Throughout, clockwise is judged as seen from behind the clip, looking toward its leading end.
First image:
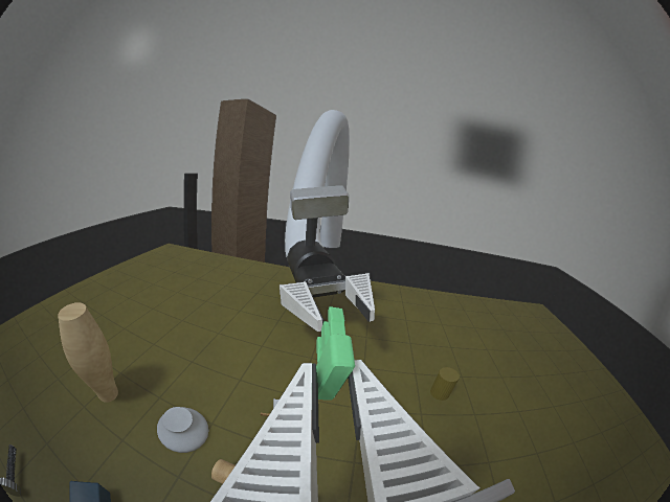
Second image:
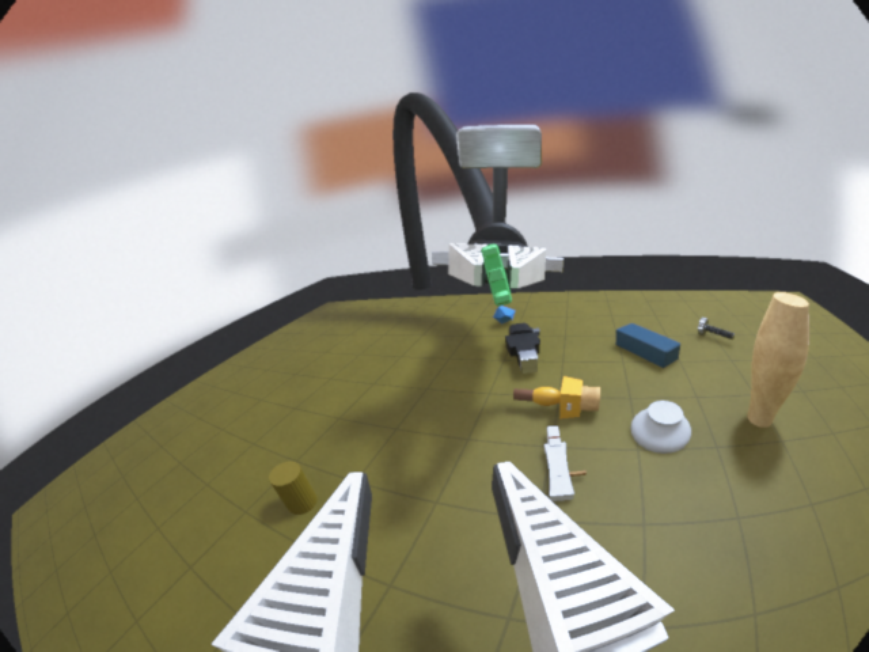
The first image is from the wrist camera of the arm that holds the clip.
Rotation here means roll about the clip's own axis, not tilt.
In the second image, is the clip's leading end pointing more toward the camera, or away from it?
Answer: Toward

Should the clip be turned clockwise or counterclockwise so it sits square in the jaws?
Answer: Counterclockwise
